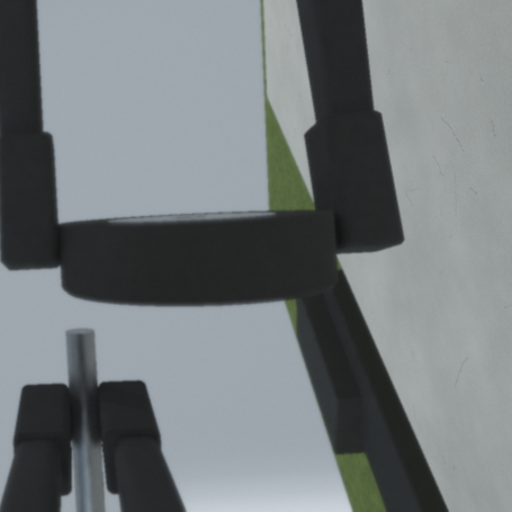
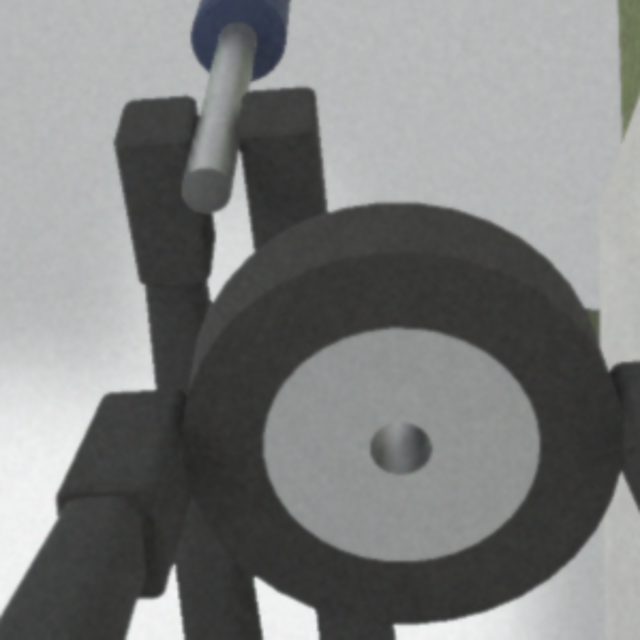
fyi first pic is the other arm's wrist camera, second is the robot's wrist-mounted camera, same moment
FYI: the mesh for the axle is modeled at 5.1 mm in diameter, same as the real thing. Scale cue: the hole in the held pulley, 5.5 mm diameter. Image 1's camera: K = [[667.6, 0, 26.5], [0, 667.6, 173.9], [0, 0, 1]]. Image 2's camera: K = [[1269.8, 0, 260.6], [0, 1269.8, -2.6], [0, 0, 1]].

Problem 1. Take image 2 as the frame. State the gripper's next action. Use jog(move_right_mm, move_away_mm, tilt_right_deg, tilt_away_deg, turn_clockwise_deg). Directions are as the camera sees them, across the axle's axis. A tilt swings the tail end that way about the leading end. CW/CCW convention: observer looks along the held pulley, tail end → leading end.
jog(-19.4, -14.7, 0, 0, 0)
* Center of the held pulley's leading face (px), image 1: (193, 286)
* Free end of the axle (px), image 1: (79, 330)
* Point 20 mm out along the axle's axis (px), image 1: (73, 216)
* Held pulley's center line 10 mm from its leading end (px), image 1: (189, 218)
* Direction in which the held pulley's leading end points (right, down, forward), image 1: [0.05, 1.00, -0.04]
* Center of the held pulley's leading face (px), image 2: (395, 381)
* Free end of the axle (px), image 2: (206, 190)
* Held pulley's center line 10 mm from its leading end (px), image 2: (400, 447)
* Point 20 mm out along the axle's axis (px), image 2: (185, 294)
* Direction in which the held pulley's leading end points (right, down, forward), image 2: [0.05, -0.30, 0.95]
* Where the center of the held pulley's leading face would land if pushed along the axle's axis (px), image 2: (390, 329)
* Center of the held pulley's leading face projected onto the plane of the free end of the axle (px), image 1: (197, 348)
